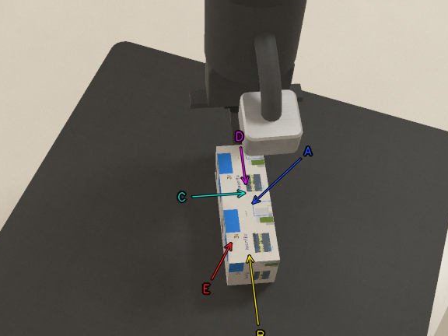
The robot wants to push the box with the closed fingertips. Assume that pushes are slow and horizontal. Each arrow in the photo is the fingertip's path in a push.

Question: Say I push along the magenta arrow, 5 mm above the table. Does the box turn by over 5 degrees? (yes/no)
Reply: no
